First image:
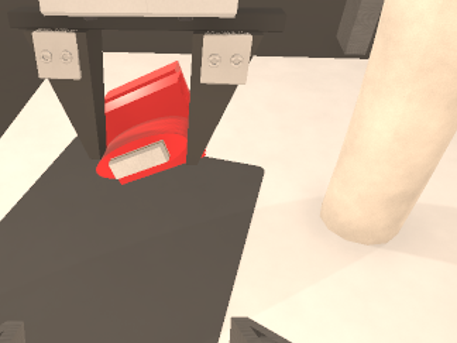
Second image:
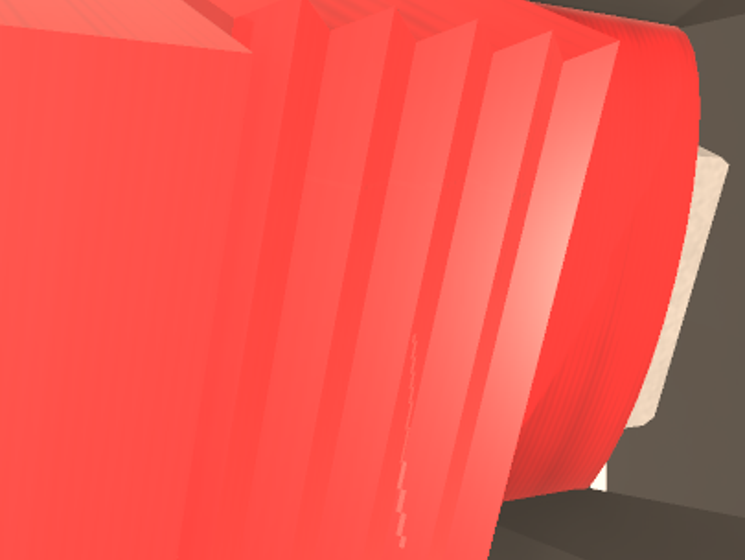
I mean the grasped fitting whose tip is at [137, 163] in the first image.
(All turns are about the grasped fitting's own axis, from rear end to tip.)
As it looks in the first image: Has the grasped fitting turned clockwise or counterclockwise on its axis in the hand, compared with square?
Counterclockwise
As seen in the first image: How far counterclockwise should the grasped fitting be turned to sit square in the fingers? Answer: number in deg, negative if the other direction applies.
-24
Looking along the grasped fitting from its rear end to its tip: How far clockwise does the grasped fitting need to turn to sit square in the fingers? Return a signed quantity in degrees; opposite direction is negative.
-24
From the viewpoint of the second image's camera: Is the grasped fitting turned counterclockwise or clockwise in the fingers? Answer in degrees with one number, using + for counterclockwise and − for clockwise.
-24
